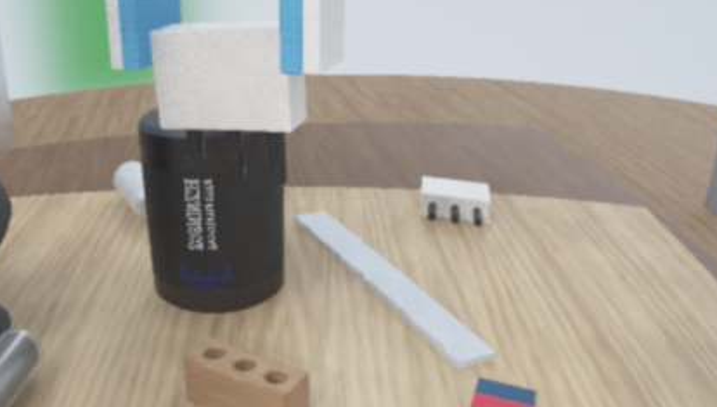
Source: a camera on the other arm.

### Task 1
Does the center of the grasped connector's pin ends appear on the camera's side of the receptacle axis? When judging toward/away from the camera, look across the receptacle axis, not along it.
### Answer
no

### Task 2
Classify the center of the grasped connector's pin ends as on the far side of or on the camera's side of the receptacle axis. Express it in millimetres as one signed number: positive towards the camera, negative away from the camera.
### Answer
-5.7

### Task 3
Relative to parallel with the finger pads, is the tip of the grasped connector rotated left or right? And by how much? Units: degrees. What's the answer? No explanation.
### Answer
2.3 degrees right

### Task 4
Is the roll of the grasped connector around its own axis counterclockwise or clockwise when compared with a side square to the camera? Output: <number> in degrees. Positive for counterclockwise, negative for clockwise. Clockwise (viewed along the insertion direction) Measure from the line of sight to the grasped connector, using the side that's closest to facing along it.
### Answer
-24.2

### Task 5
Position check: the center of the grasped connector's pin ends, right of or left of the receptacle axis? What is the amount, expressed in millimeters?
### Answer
0.4 mm right

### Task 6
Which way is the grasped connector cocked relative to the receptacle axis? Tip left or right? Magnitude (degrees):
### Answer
2.5 degrees right

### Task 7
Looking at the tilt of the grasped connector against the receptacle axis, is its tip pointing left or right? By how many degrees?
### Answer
2.5 degrees right

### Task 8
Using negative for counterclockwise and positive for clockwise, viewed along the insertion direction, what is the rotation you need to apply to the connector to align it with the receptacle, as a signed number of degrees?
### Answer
+14.2°

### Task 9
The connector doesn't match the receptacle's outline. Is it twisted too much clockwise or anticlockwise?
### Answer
anticlockwise
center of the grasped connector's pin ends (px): (237, 179)
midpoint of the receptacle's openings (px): (244, 363)
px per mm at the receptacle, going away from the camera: 1.8
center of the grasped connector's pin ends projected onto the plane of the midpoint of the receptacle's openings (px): (245, 353)
